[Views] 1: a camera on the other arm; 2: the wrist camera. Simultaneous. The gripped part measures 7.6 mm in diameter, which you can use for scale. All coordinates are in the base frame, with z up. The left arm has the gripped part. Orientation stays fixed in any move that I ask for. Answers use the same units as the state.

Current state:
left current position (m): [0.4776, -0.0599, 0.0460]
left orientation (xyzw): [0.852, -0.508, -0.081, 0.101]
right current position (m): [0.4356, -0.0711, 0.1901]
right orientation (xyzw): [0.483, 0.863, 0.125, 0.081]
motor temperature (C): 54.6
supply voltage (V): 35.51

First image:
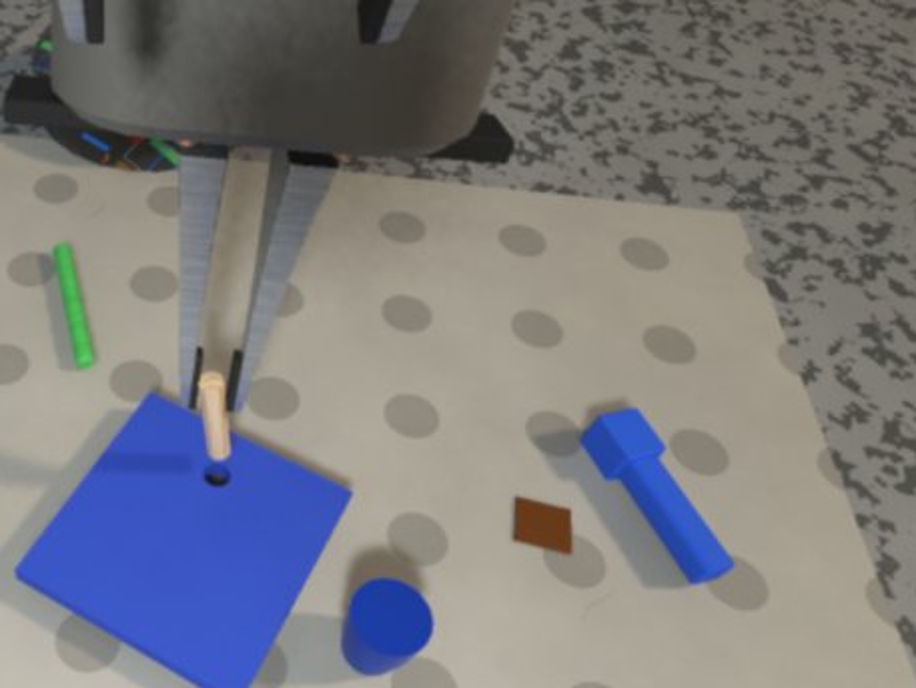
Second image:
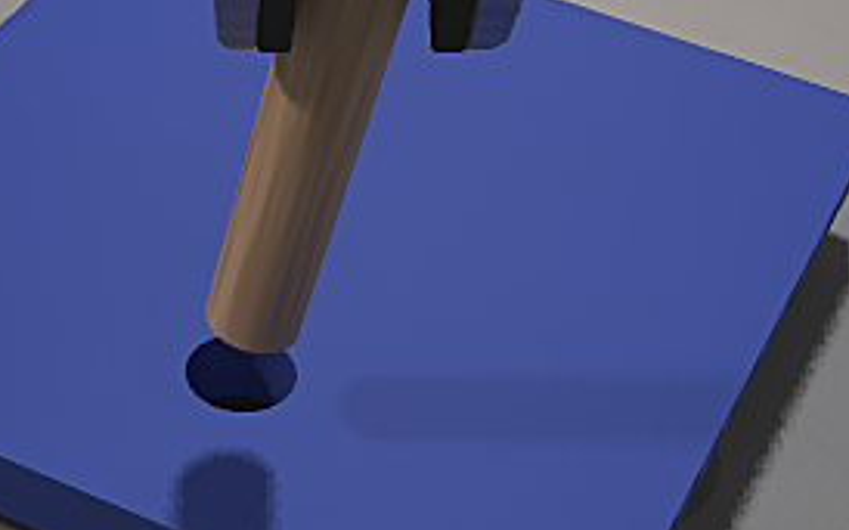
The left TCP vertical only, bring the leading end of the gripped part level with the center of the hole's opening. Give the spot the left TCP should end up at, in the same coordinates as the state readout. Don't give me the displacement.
[0.4776, -0.0599, 0.0370]
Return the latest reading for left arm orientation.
[0.852, -0.508, -0.081, 0.101]
